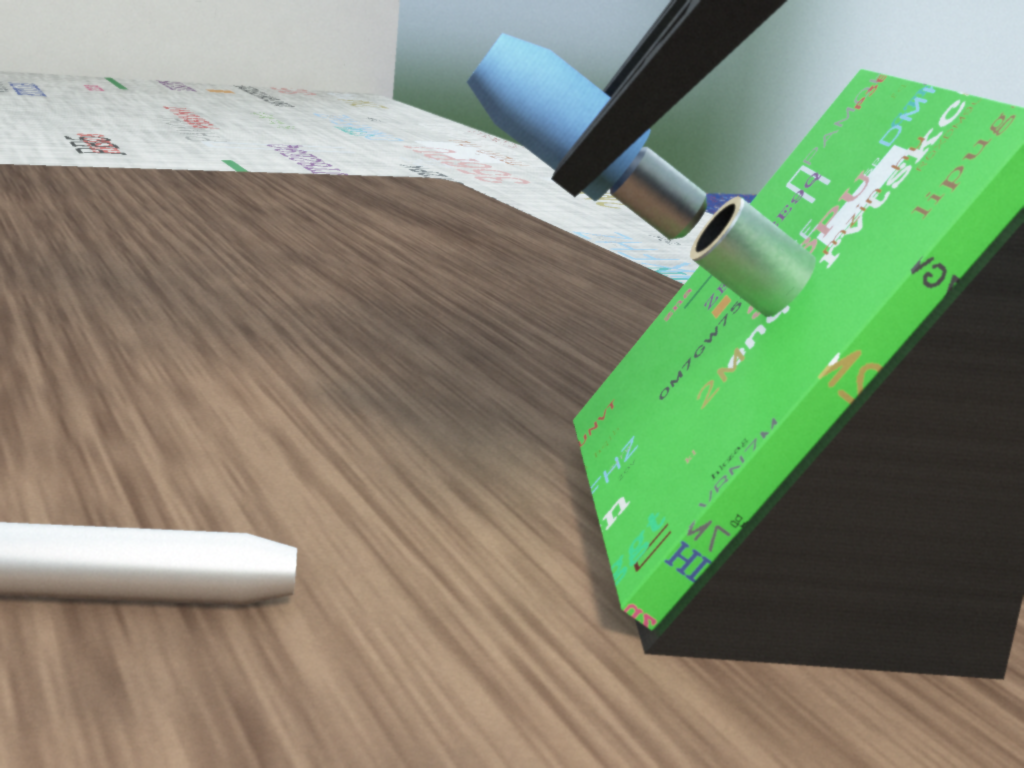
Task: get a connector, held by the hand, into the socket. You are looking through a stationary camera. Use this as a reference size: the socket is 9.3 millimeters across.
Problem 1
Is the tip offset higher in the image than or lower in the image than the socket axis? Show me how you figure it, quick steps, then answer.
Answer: Tip at [693, 221], socket at [715, 228]
Gap along the axis ≈ 3.5 mm
Pushed straight in, it lands at [711, 235]
Its miss has a component of 8.4 px toward the bottom of the picture
Scale that way ≈ 6.66 px/mm
Offset = 8.4 / 6.66 = 1.3 mm
Final answer: lower
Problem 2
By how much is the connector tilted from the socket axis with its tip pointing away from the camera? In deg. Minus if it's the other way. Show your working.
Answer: If it were straight, the connector would be seen about 76° from end-on
It's seen about 78° from end-on
Its rear end leans 78 - 76 = 2° further from the camera, so its tip points nearer to the camera
Final answer: -2
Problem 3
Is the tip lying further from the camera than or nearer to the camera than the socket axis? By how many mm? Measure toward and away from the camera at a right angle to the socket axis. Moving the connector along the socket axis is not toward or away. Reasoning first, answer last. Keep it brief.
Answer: Tip at [693, 221], socket at [715, 228]
Gap along the axis ≈ 3.5 mm
Pushed straight in, it lands at [711, 235]
Its miss has a component of 1.3 px nearer to the camera
Scale that way ≈ 1.7 px/mm
Offset = 1.3 / 1.7 = 0.8 mm
Final answer: 0.8 mm nearer
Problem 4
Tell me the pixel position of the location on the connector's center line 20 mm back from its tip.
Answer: [590, 140]
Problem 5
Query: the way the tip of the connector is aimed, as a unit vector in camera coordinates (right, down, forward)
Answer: [0.79, 0.58, 0.17]
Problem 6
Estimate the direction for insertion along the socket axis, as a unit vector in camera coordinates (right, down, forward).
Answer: [0.79, 0.57, 0.21]
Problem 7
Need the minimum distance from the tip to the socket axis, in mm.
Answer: 1.5
